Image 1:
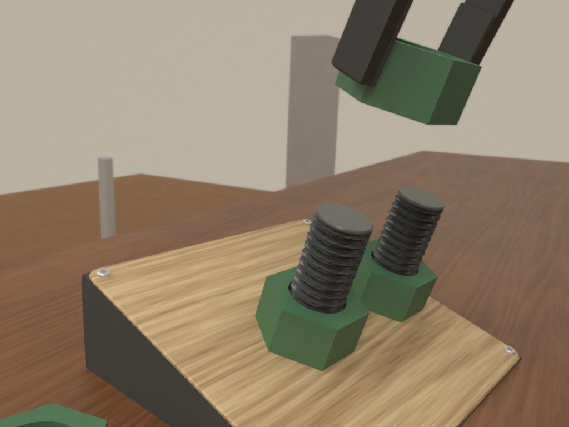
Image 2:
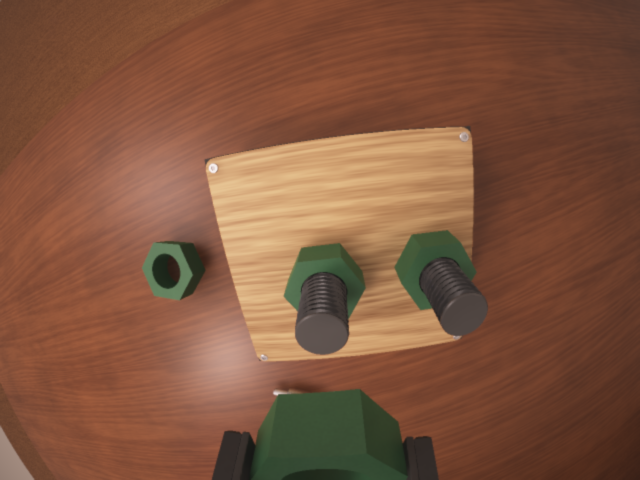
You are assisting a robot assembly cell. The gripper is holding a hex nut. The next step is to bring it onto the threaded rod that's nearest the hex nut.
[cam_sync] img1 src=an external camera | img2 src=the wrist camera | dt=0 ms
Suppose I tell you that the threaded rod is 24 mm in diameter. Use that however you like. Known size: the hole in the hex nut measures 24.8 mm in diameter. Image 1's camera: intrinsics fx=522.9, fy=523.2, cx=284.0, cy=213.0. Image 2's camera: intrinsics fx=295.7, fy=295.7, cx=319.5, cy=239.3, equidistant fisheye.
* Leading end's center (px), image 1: x=395, y=104
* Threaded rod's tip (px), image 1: x=344, y=216
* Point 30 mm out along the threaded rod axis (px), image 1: x=370, y=143
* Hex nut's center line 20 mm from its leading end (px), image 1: x=416, y=47
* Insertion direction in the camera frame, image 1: [-0.26, 0.88, 0.40]
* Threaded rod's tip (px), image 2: x=321, y=336
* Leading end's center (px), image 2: x=326, y=428
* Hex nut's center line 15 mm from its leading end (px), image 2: x=326, y=469
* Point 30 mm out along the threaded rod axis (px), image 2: x=318, y=389
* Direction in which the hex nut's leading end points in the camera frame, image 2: [0.02, -0.35, 0.93]
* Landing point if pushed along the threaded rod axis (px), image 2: x=329, y=339
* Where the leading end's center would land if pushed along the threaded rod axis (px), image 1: x=354, y=218

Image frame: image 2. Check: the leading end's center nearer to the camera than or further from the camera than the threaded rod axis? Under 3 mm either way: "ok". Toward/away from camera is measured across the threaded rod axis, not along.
ok

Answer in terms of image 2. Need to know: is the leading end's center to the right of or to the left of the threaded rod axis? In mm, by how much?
Right, 3.2 mm

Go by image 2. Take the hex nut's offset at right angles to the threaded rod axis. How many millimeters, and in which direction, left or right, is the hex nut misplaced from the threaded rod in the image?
3.2 mm, right

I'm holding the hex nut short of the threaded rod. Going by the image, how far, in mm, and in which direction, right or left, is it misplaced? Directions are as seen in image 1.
3.5 mm, right

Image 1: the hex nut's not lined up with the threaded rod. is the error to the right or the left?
to the right

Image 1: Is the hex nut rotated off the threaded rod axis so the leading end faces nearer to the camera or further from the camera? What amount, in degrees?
Nearer, 1°

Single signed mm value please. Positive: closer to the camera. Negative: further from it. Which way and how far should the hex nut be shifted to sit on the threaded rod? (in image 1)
1.4

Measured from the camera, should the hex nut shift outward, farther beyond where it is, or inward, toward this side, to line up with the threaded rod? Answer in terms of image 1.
Inward
